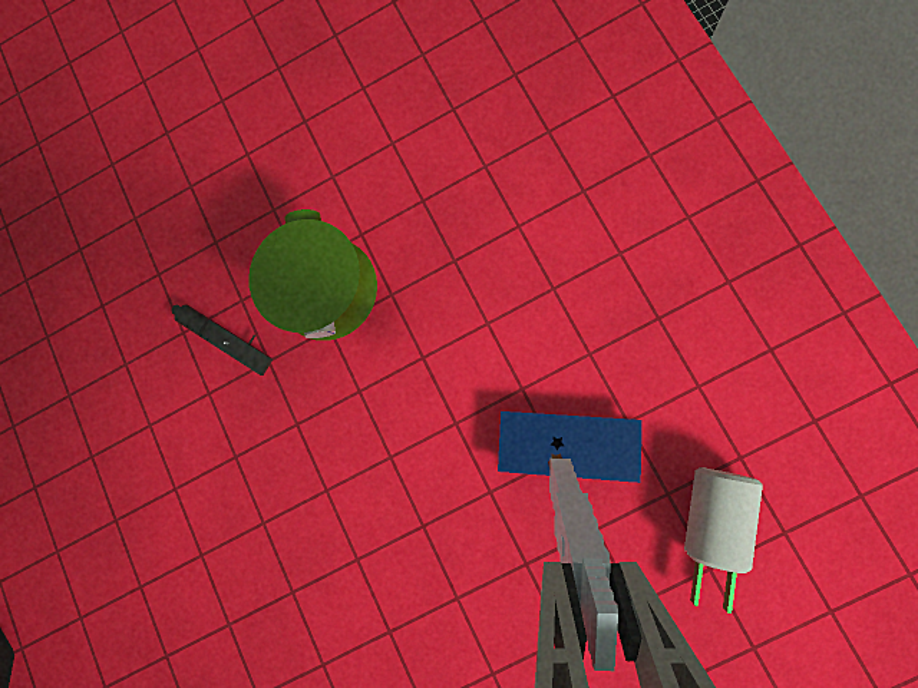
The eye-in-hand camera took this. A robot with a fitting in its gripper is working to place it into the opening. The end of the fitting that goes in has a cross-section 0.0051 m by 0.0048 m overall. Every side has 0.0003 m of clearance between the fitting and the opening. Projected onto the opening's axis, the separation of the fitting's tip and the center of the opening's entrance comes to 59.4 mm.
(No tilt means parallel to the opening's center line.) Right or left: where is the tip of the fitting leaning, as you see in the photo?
left

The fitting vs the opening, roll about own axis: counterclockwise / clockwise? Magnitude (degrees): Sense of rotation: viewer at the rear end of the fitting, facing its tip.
Can't tell exactly from this view: somewhere between 7° clockwise and 22° counterclockwise. A closer look or another angle would help.

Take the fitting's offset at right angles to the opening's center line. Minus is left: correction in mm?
2.1 mm

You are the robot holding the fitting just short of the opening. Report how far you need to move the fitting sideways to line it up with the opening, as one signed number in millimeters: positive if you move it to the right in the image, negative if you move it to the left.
+2.1 mm

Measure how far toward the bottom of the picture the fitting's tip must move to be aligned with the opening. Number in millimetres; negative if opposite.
-2.5

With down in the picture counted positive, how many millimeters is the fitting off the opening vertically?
2.5 mm

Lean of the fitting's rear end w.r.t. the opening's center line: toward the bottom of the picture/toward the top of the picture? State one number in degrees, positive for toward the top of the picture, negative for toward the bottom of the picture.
-20
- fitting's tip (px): [555, 459]
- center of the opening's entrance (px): [557, 443]
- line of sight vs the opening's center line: 3°
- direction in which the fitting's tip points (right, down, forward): [0.05, -0.22, 0.97]
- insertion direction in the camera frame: [0.14, 0.12, 0.98]
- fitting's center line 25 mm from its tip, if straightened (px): [557, 465]
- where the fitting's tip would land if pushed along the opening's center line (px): [552, 448]
